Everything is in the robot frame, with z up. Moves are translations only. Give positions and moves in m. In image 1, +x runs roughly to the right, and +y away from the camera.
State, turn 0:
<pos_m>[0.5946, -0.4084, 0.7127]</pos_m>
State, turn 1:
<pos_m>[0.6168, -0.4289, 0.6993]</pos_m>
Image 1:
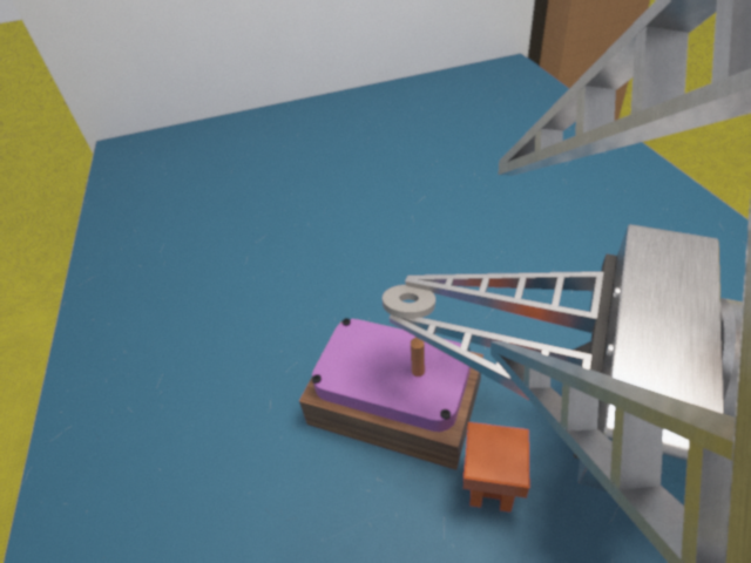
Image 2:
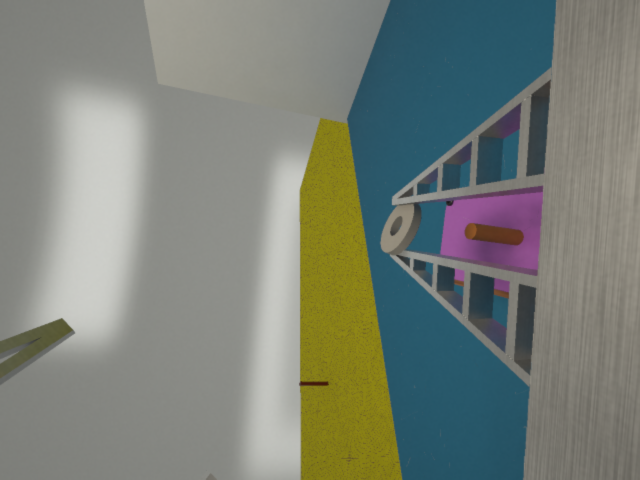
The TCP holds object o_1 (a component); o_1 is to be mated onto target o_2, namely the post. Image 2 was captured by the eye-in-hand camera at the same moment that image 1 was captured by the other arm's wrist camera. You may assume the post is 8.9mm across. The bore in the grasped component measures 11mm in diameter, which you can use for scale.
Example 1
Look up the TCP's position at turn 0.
[0.5946, -0.4084, 0.7127]
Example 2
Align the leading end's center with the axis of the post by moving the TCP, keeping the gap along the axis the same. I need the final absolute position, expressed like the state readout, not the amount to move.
[0.6209, -0.4268, 0.6993]
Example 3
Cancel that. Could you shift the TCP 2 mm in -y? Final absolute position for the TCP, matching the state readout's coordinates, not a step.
[0.6168, -0.4309, 0.6993]
